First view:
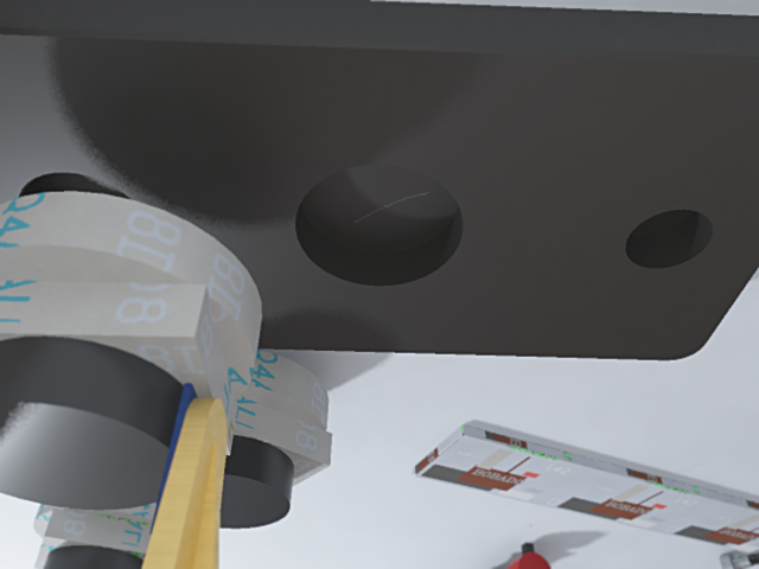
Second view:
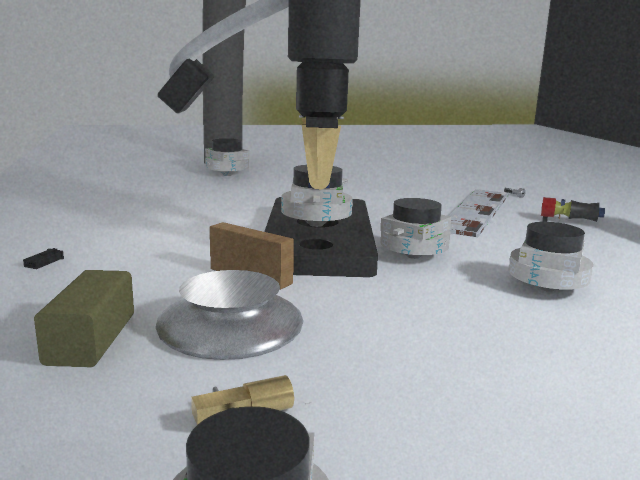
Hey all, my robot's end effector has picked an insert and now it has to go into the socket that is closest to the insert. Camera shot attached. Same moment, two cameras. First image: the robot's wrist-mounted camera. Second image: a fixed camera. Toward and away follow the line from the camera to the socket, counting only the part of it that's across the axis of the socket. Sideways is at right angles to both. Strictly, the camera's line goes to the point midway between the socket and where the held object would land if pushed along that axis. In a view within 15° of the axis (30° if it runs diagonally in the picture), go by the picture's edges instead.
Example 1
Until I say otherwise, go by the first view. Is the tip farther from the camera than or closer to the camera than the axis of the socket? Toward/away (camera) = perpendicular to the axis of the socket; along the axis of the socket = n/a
closer

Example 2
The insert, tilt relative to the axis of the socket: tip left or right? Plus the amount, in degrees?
left, 1°

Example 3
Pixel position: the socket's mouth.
(85, 221)

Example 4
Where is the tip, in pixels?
(132, 259)

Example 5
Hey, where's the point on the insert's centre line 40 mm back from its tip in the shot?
(75, 425)

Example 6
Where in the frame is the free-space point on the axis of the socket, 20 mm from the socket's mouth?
(55, 287)

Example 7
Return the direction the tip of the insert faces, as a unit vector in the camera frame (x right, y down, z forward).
[0.00, -0.76, 0.66]

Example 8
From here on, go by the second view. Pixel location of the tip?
(316, 225)

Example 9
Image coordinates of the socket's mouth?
(316, 243)

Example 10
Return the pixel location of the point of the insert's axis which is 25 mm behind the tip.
(317, 195)

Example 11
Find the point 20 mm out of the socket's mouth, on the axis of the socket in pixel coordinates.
(316, 220)

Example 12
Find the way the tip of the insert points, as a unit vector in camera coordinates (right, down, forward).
[-0.03, 0.96, 0.29]

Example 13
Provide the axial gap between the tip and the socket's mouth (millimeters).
12 mm

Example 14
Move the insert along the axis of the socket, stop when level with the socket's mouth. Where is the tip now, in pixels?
(315, 238)

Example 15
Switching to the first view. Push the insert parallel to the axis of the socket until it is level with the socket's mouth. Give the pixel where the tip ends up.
(146, 220)
